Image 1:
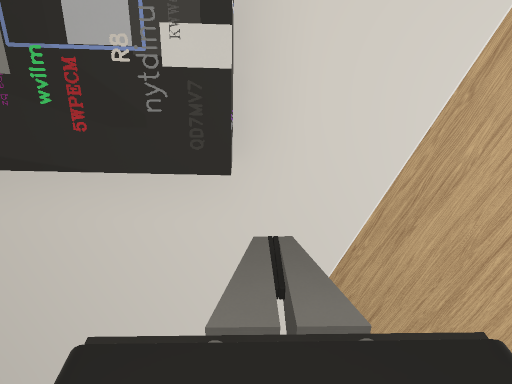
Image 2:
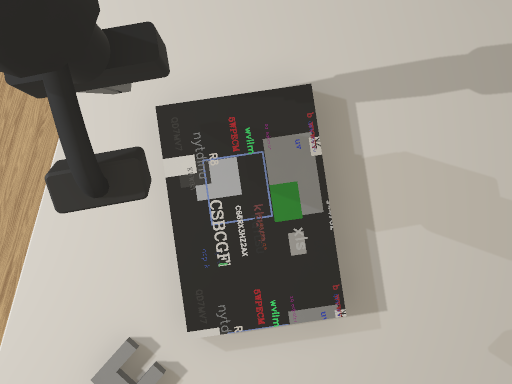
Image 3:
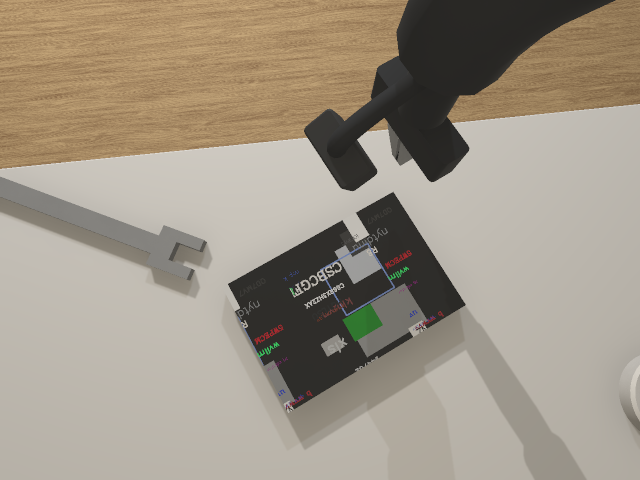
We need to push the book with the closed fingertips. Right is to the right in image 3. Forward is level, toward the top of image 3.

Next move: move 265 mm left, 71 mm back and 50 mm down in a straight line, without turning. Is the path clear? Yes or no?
Yes
